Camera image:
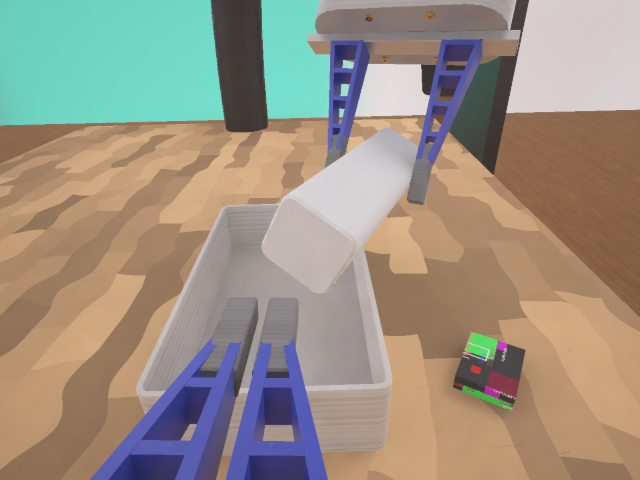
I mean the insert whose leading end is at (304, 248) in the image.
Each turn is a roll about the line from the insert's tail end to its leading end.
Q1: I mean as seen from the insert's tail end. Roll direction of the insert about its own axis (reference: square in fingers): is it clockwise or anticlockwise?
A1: anticlockwise
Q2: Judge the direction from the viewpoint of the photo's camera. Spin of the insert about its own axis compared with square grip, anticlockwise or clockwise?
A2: clockwise
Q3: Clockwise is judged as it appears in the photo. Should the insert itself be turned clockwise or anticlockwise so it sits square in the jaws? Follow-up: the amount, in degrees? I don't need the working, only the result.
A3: 27.6° anticlockwise
